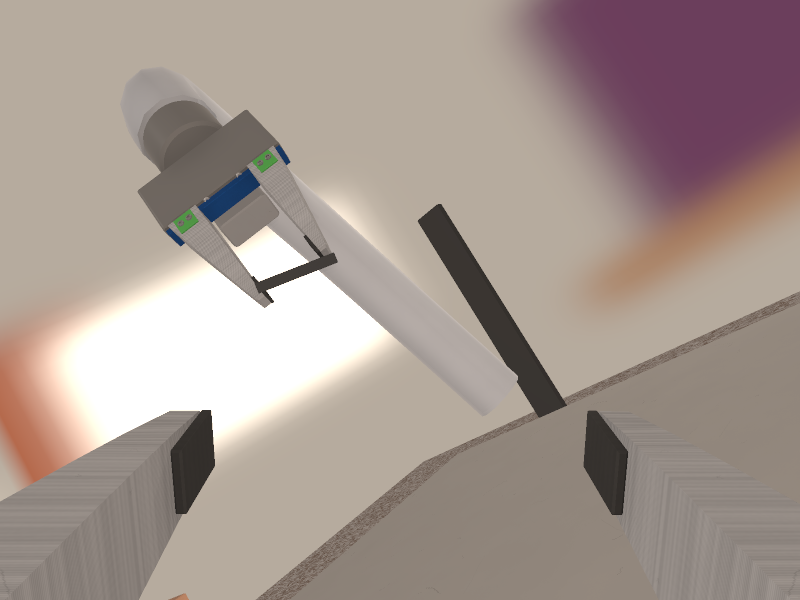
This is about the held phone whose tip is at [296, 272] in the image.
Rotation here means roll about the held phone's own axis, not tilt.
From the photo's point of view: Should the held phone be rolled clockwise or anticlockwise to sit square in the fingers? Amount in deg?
17° anticlockwise

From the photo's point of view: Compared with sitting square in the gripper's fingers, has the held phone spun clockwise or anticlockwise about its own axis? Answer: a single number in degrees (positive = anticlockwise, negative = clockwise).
-17

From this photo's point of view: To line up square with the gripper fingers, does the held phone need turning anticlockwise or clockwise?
Anticlockwise

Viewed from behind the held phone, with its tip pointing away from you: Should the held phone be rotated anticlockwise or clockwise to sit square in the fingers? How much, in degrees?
17° clockwise
